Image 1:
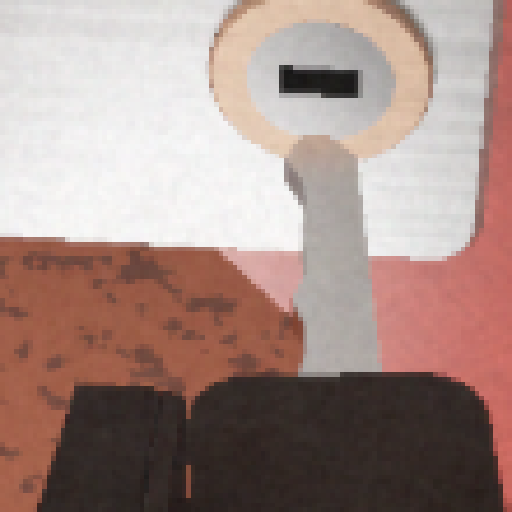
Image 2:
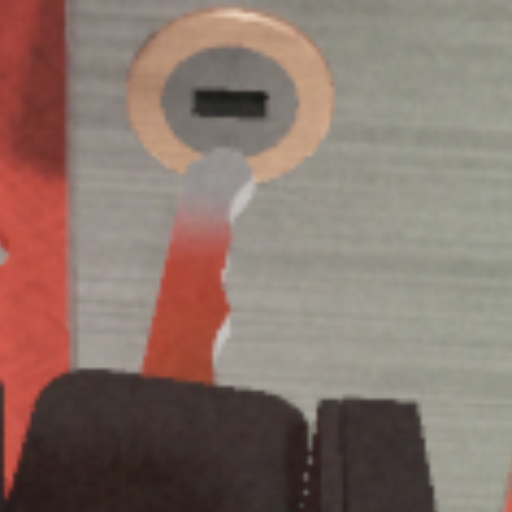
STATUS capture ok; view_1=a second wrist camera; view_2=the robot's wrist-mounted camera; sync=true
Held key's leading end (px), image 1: (314, 147)
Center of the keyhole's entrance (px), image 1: (320, 82)
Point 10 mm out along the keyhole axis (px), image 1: (313, 159)
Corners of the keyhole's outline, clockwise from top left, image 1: (280, 65), (361, 70), (360, 98), (280, 93)
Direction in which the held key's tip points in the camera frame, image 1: [-0.11, -0.69, 0.71]
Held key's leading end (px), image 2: (228, 160)
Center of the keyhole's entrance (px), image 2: (229, 103)
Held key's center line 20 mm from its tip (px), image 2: (195, 318)
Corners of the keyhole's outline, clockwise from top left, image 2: (193, 87), (268, 92), (266, 119), (191, 115)
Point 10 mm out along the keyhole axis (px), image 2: (227, 170)
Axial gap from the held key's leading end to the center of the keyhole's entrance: 8.5 mm
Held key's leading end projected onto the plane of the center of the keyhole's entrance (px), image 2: (229, 103)
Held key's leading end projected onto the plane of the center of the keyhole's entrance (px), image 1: (320, 81)

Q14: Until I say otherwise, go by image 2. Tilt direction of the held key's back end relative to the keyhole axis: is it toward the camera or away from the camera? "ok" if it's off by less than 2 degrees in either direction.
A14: Away
